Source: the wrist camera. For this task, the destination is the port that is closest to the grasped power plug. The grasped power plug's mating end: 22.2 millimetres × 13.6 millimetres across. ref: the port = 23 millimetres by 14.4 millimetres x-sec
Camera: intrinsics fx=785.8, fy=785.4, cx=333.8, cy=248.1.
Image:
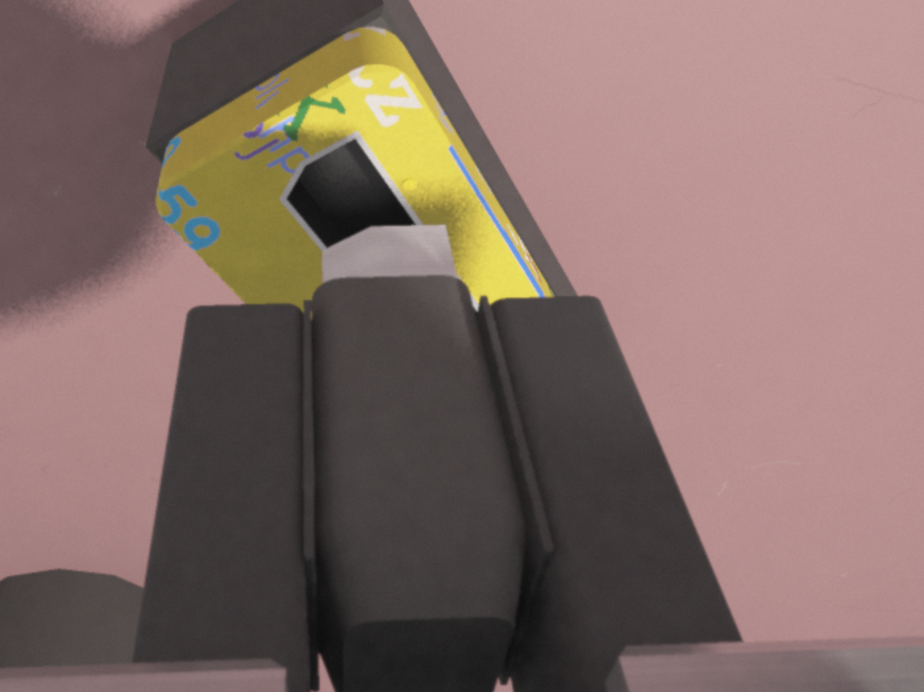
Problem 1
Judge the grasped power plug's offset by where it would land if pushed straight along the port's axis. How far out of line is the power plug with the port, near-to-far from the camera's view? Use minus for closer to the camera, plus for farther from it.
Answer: -9 mm
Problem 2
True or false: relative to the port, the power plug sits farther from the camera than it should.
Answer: False
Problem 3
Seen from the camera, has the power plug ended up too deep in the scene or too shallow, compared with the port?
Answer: Too shallow
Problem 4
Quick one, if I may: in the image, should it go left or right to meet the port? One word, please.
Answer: left
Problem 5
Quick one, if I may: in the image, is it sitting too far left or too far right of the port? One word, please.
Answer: right
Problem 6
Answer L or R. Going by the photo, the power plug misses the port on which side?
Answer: R
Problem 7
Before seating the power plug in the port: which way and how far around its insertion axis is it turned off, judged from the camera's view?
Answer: clockwise 31°
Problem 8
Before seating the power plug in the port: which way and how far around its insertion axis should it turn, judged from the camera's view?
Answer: counterclockwise 31°
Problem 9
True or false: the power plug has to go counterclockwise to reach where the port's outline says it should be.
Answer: True.
